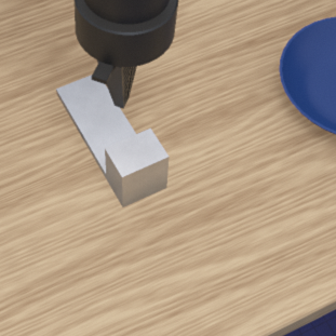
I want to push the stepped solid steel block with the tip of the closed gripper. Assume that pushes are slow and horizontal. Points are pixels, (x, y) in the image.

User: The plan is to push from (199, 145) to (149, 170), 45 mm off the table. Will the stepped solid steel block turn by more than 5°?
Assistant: Yes.
